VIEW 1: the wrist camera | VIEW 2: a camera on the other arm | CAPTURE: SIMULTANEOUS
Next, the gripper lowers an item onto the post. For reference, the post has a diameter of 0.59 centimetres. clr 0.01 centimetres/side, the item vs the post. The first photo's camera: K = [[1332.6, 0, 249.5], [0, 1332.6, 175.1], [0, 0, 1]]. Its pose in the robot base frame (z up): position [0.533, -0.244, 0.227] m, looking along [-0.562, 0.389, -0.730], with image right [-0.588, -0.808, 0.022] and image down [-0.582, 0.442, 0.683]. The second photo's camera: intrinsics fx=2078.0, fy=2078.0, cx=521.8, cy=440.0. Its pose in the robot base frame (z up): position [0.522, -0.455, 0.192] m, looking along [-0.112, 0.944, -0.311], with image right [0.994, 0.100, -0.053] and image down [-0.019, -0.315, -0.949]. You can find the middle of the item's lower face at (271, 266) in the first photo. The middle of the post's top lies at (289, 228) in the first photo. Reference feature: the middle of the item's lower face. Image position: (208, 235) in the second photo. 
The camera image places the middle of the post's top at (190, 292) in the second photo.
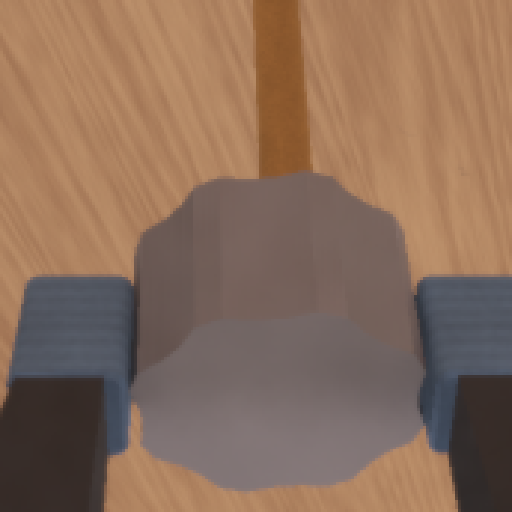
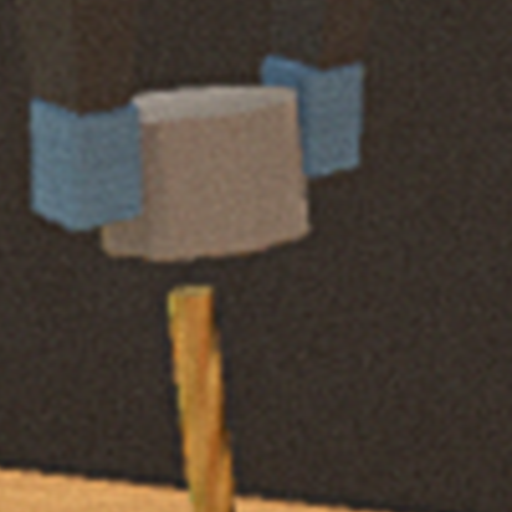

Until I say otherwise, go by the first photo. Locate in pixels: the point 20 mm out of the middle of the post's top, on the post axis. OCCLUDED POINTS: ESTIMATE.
(298, 376)

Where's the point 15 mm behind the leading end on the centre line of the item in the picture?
(278, 384)

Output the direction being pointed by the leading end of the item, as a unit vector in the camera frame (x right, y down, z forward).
[-0.03, -0.69, 0.72]

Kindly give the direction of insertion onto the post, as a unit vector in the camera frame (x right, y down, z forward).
[-0.02, -0.68, 0.73]

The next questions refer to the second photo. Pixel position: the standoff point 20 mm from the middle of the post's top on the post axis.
(174, 144)

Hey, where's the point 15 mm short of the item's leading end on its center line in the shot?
(194, 124)

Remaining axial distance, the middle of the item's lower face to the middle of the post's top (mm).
8 mm

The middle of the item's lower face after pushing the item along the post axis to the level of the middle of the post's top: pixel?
(213, 290)

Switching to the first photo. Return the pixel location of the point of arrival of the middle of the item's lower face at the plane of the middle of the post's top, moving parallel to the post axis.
(268, 214)

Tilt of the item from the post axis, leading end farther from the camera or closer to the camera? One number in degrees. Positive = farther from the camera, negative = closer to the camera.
-1

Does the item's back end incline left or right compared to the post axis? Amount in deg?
0°

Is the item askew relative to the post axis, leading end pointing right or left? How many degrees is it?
0°

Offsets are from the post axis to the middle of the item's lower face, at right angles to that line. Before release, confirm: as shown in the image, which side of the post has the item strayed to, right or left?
Left

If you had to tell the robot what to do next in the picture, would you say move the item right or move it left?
I'd say move it right.
